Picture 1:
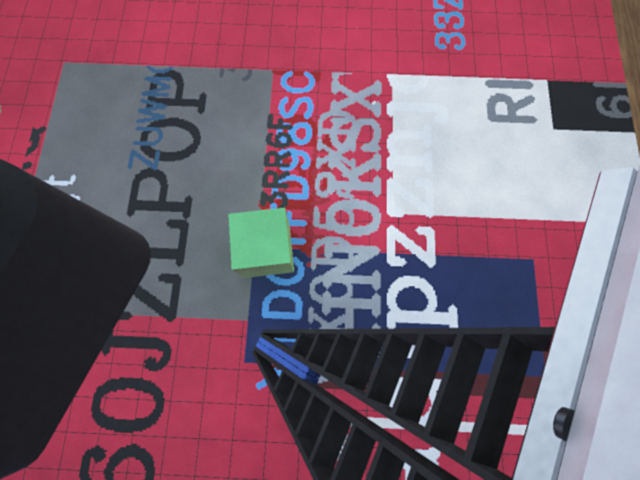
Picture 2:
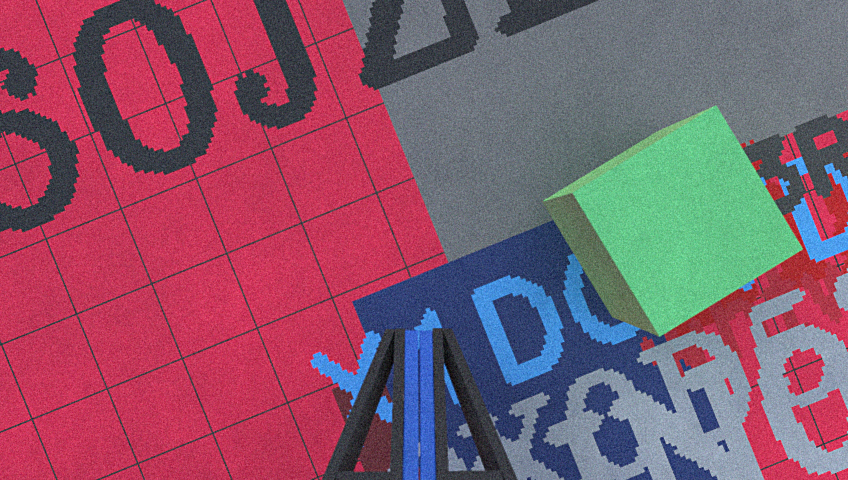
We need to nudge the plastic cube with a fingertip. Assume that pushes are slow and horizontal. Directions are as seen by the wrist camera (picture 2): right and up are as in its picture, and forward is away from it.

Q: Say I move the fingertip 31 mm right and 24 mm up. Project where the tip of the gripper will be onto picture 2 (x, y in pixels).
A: (608, 197)

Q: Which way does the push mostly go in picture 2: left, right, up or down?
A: right

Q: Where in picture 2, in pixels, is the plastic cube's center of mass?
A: (658, 222)

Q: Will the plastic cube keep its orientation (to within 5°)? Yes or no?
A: No

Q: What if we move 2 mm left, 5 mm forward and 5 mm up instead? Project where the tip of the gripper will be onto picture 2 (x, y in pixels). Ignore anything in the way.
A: (406, 307)
